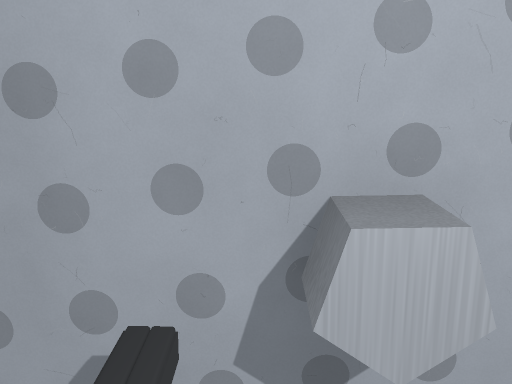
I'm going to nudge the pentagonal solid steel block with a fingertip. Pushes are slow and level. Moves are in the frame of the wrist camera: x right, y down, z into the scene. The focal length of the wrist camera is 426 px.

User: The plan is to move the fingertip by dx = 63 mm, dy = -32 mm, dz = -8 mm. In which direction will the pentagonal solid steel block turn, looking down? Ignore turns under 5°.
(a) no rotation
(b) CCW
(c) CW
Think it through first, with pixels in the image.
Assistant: The push goes from [152, 343] to [352, 249].
In the image, it goes mostly right.
The center of mass is at [387, 275]. Projected to the push's height, it's at [400, 294].
The push's line passes above the center of mass.
Pushing right, above the center of mass, turns it clockwise.
Answer: c
